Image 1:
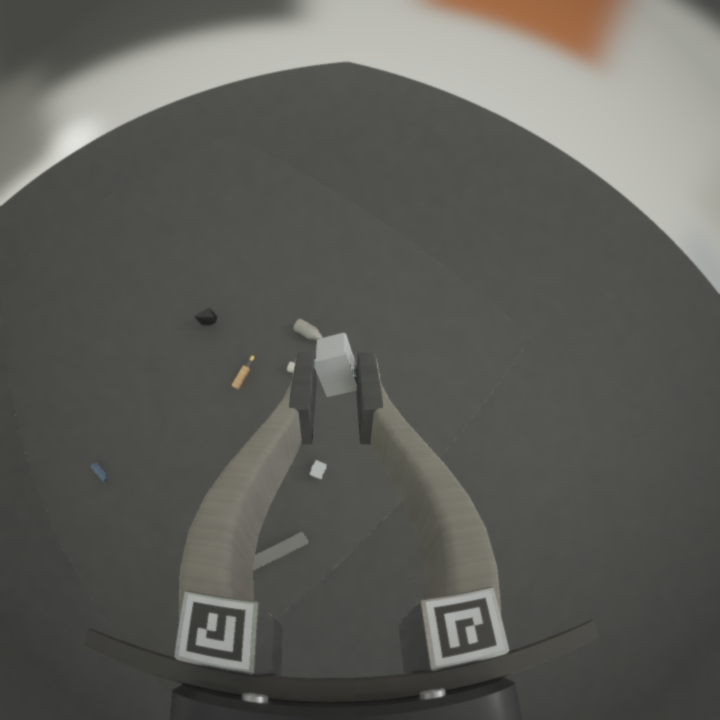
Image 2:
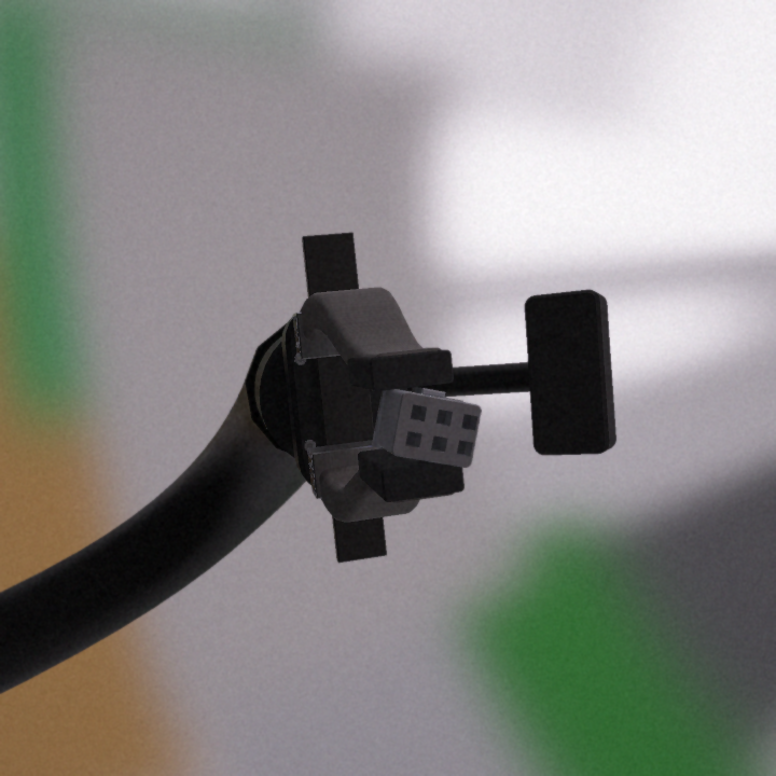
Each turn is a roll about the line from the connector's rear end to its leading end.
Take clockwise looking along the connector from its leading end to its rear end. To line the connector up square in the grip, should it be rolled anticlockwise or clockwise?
Anticlockwise
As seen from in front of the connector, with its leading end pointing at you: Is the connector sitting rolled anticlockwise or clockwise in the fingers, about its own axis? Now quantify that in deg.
17° clockwise
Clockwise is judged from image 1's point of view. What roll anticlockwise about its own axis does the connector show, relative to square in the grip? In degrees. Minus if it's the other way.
17
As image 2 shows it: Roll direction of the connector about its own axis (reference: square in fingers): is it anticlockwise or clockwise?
Clockwise
